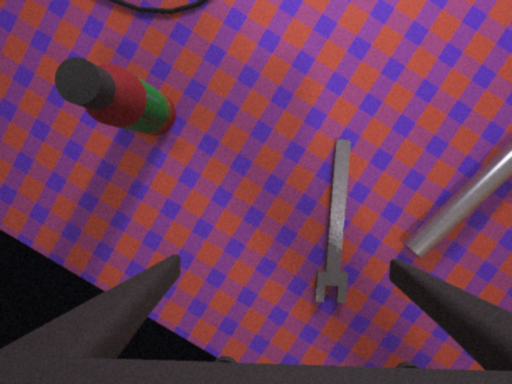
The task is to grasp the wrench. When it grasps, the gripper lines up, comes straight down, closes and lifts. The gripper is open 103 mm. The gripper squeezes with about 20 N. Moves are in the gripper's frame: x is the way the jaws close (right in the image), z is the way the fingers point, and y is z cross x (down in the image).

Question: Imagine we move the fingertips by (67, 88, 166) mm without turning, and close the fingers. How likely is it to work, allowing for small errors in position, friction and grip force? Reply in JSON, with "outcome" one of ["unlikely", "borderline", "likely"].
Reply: {"outcome": "borderline"}
